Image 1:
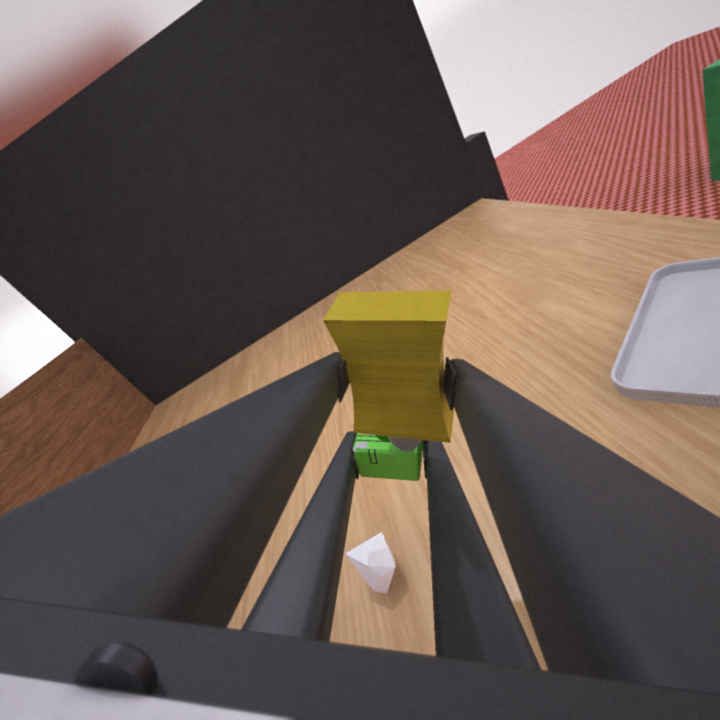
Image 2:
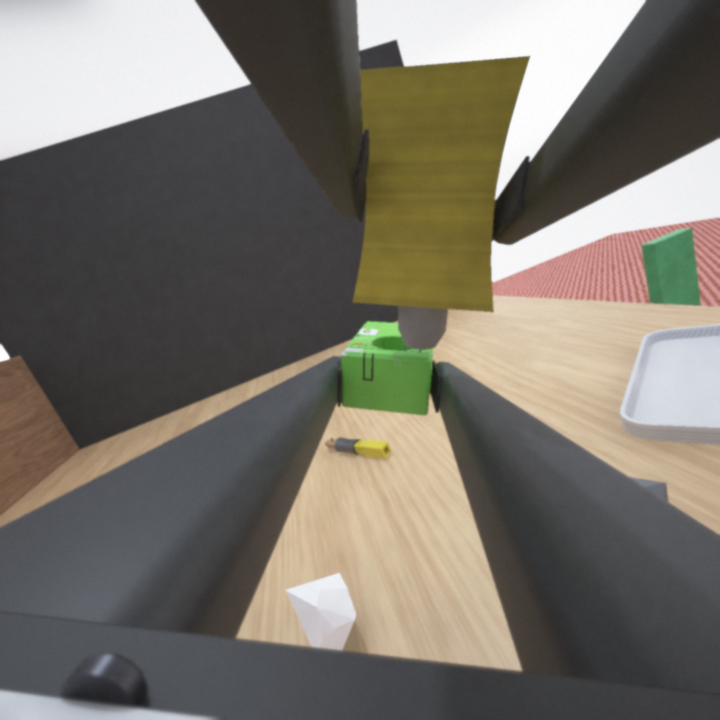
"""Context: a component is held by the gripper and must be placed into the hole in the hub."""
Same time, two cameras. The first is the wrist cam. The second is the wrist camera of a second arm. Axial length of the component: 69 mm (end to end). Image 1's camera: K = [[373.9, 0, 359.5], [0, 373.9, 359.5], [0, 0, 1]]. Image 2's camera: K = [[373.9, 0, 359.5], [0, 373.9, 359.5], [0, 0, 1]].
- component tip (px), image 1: (407, 442)
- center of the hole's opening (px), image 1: (391, 427)
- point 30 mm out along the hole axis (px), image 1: (383, 379)
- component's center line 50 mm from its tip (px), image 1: (394, 352)
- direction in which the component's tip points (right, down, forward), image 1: [0.17, 0.77, 0.61]
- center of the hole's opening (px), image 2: (395, 342)
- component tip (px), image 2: (420, 344)
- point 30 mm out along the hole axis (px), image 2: (399, 253)
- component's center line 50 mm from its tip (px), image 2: (433, 165)
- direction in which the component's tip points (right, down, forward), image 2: [-0.01, 0.93, 0.38]
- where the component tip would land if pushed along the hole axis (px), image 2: (419, 354)
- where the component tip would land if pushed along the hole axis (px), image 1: (407, 447)

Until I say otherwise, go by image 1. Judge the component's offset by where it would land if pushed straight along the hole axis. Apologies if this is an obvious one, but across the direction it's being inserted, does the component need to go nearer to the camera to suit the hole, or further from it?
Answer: further

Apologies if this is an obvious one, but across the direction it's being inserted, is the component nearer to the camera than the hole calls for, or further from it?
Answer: nearer

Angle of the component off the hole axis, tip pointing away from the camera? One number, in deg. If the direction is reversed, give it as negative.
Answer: 2

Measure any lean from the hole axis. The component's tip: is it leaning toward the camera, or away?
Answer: away

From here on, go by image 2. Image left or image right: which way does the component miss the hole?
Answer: Image right
